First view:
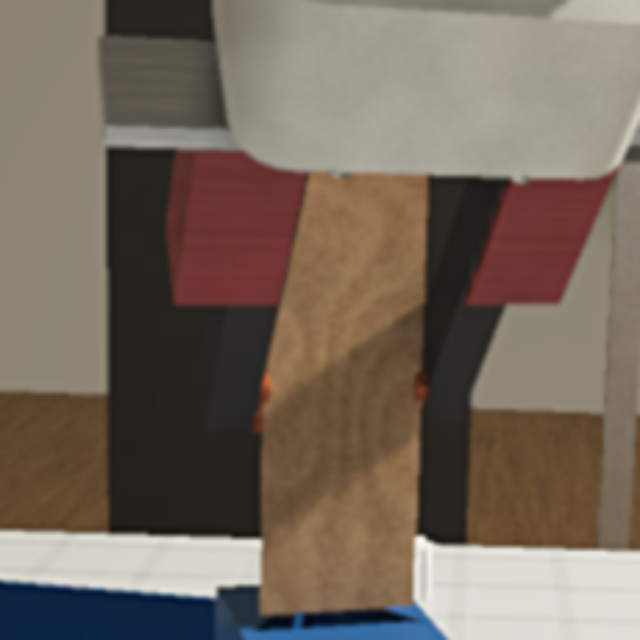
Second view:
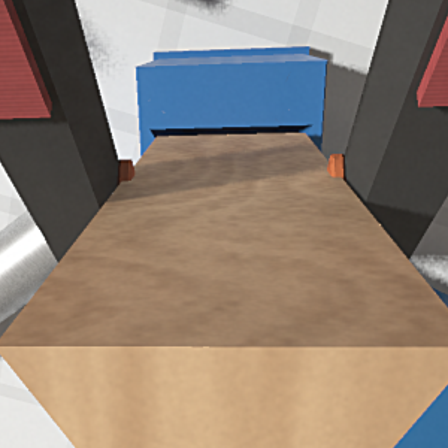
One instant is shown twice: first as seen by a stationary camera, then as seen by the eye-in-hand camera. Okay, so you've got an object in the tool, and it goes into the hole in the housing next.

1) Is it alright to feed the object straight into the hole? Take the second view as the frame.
Yes. It's lined up and straight, so push it straight in.
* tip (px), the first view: x=328, y=596
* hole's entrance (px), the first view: x=328, y=611
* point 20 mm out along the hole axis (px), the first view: x=330, y=529
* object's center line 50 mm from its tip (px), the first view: x=333, y=389
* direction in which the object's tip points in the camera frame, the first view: [-0.05, 0.98, 0.20]
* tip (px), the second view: x=230, y=178
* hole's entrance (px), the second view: x=230, y=175
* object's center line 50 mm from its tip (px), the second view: x=229, y=231
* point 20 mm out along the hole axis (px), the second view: x=230, y=192
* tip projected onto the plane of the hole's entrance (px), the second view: x=230, y=175
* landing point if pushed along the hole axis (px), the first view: x=328, y=611
